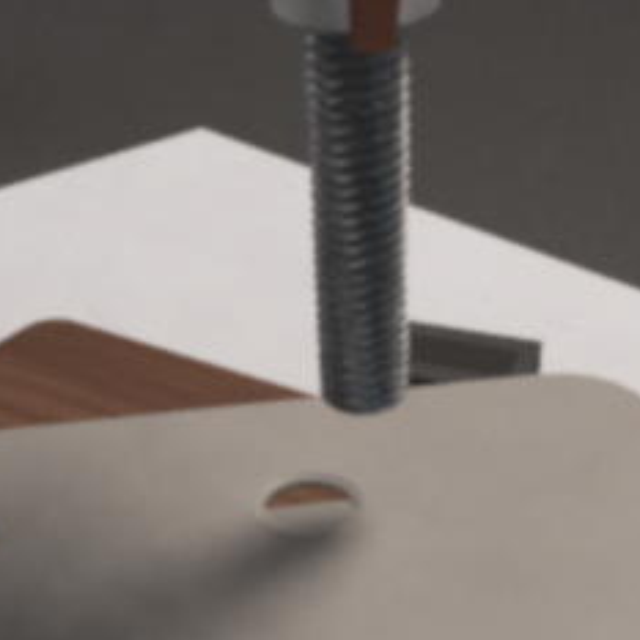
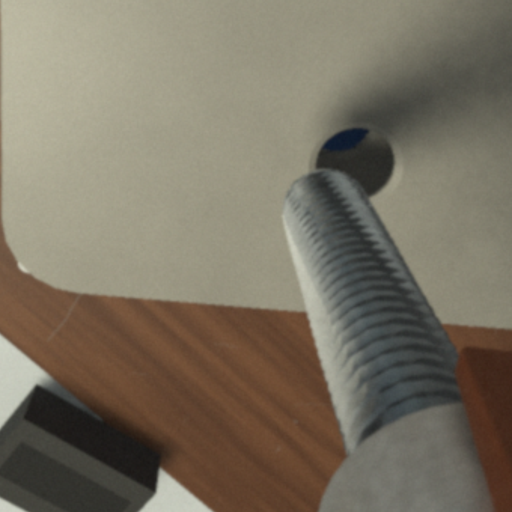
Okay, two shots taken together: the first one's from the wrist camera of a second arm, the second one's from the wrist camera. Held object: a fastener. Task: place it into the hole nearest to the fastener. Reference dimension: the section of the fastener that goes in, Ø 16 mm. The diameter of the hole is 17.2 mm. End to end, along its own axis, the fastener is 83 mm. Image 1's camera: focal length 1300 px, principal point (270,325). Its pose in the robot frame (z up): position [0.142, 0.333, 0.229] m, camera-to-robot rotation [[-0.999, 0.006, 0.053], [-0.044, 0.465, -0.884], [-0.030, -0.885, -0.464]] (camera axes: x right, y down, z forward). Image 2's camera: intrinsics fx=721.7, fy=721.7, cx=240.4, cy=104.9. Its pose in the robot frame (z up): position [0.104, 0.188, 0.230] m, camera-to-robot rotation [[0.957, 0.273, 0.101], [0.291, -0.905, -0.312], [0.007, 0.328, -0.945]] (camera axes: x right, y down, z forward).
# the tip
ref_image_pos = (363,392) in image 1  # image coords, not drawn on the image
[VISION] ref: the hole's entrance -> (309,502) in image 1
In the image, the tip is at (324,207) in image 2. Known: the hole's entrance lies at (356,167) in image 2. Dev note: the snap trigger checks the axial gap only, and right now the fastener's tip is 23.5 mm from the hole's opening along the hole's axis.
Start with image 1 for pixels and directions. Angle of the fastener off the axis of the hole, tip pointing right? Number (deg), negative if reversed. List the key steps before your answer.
Tip at (363,392)
50 mm back along its center line: (358,132)
If it were straight, that would be at (364,122)
The difference has a component of 7.0 px left
At about 6.36 px/mm, that's 7.0 / 6.36 = 1.1 mm
Its tail end leans asin(1.1 / 50) = 1° that way, so its tip points right
So: +1
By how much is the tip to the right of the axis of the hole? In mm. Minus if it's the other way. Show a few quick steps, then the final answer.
Tip at (363,392), hole at (309,502)
Gap along the axis ≈ 23.5 mm
Pushed straight in, it lands at (363,501)
Its miss has a component of 54.1 px right
Scale that way ≈ 5.4 px/mm
Offset = 54.1 / 5.4 = 10.0 mm
So: +10.0
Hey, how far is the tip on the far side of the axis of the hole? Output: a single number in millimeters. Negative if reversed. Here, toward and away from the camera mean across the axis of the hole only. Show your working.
Image 1: tip at (363,392), hole at (309,502)
Image 2: tip at (324,207), hole at (356,167)
Let g be the gap along the axis, d the offset away from image 1's camera, and s the offset to the right in image 1
s ≈ 10.0 mm
In image 1 it looks 19.3 mm out along the axis: 0.81 g + 0.58 d - 0.01 s = 19.3
In image 2 it looks -8.1 mm across the axis (right is positive): -0.63 d - 0.78 s = -8.1
Solving: g = 23.6 mm, d = 0.5 mm
So: +0.5
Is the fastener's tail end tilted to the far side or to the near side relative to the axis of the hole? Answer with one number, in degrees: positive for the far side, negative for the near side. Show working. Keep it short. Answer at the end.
If it were straight, the fastener would be seen about 59° from end-on
It's seen about 54° from end-on
Its tail end leans 59 - 54 = 5° to the near side, so its tip points to the far side
So: -5
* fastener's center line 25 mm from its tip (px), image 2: (351,272)
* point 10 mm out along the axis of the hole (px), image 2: (363,187)
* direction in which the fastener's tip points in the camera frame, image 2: [-0.05, -0.26, 0.97]
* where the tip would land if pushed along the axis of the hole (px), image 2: (311,156)
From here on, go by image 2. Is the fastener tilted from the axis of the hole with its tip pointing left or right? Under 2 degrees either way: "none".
left
